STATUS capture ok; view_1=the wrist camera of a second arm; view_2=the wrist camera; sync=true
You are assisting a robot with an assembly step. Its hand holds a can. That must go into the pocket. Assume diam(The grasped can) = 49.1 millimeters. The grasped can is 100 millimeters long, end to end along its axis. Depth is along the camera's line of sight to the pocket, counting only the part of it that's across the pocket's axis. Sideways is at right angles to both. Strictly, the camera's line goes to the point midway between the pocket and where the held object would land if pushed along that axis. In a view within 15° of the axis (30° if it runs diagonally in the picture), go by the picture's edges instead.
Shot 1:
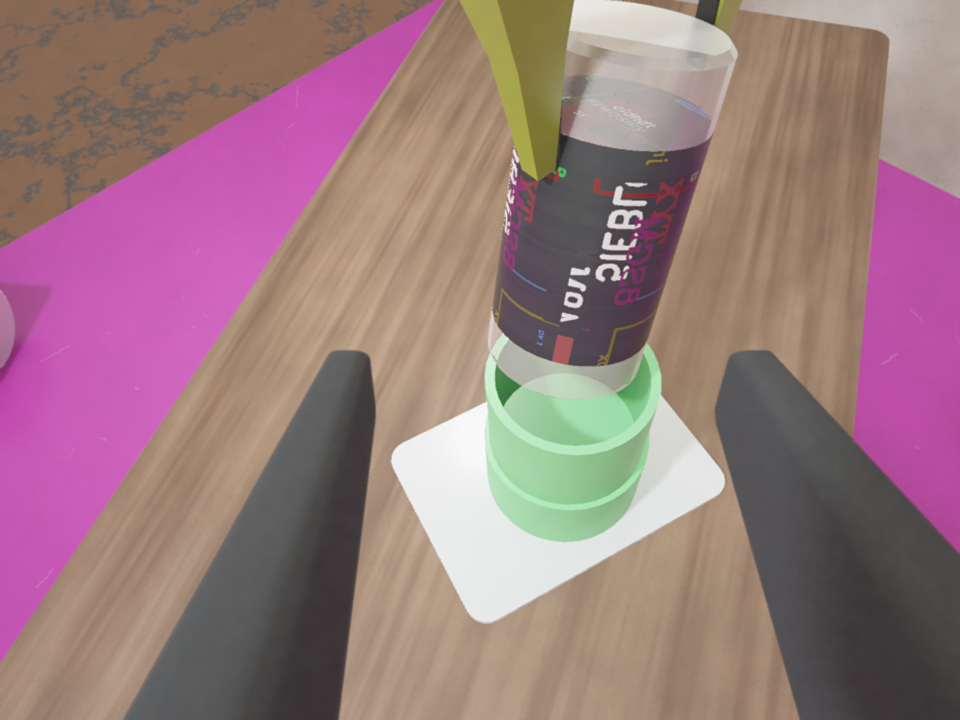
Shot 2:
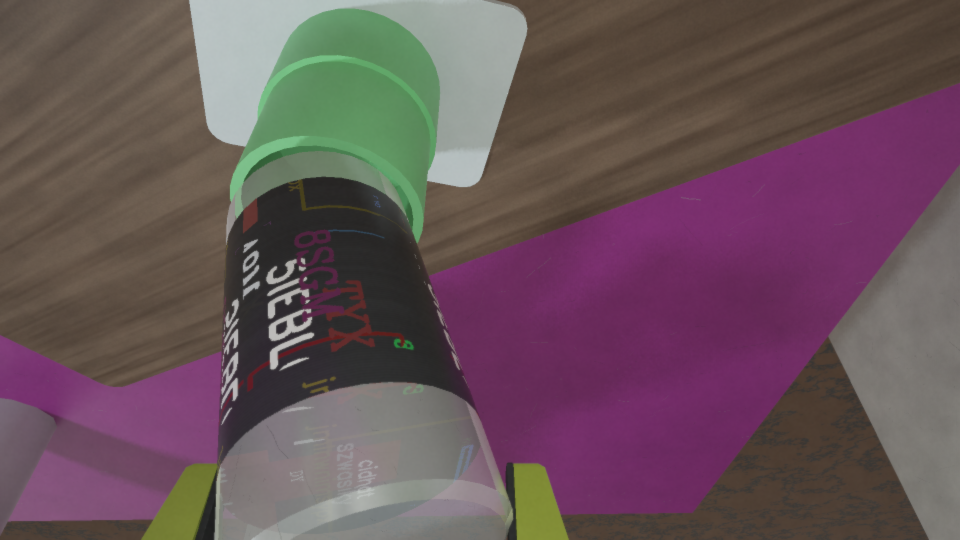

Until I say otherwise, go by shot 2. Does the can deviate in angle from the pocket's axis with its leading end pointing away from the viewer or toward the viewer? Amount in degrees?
Away, 13°
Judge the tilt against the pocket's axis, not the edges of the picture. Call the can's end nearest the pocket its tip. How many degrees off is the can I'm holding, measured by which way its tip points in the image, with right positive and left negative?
-13°
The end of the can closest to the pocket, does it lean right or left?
It leans left.
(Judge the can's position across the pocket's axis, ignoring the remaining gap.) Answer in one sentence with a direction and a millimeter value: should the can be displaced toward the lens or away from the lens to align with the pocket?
It should be displaced 4.5 mm away from the lens.
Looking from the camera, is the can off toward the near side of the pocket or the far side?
Near side
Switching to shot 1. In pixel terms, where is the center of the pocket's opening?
(572, 376)
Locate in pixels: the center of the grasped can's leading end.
(562, 352)
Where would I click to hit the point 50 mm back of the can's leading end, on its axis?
(593, 214)
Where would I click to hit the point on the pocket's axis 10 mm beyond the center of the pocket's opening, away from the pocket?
(574, 359)
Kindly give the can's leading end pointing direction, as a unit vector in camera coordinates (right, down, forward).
[-0.10, 0.76, 0.64]
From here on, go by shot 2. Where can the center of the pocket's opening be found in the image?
(329, 215)
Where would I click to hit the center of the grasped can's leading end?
(319, 223)
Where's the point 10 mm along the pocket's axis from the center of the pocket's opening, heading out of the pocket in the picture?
(323, 238)
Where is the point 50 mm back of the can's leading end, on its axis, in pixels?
(340, 350)
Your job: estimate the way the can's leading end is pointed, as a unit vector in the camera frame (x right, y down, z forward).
[-0.30, -0.64, 0.71]
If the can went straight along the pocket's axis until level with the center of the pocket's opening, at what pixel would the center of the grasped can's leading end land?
(324, 203)
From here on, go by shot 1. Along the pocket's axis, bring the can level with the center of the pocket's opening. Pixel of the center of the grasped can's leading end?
(561, 367)
